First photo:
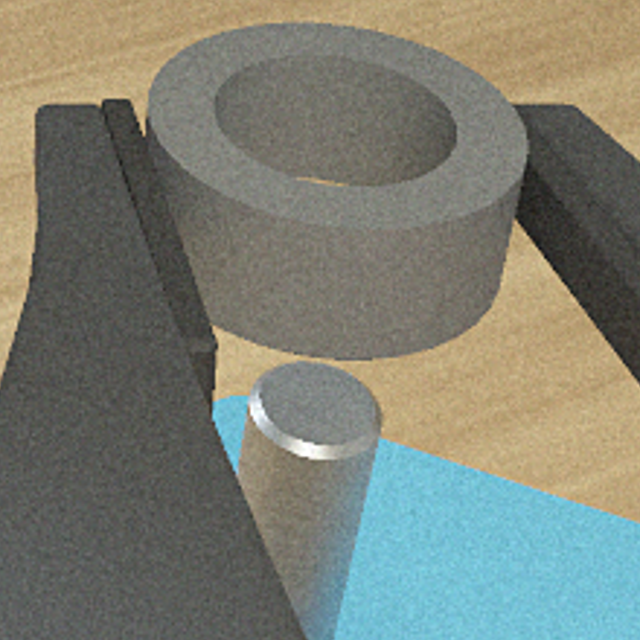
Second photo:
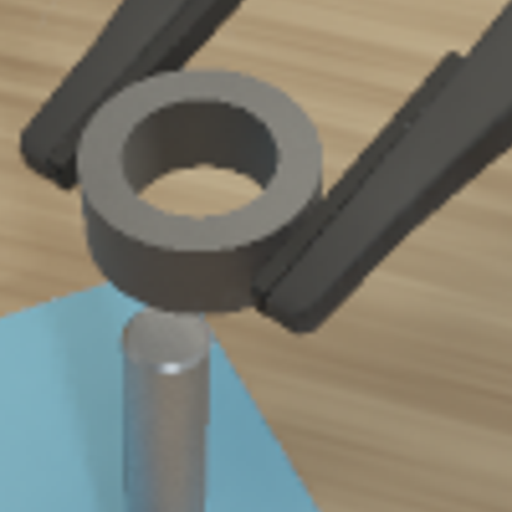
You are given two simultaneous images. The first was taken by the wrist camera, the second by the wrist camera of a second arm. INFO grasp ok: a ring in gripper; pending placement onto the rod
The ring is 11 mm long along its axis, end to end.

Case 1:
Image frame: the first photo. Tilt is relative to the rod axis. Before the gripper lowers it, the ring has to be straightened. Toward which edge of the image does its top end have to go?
Right

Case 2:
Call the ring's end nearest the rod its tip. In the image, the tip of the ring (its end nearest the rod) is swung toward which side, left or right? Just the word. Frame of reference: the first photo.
right

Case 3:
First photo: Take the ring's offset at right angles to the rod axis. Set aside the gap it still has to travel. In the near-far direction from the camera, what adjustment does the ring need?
Move it farther from the camera.

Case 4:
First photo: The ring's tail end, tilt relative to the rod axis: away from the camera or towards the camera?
Away
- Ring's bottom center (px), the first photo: [315, 244]
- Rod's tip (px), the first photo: [316, 402]
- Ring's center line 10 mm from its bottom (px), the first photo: [332, 129]
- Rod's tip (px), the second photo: [166, 334]
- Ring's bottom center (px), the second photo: [203, 224]
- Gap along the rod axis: 18.8 mm
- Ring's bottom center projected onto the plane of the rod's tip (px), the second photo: [200, 336]
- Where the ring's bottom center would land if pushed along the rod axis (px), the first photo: [282, 424]

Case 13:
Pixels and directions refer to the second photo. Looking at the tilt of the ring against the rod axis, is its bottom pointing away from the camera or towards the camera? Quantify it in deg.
Away, 4°
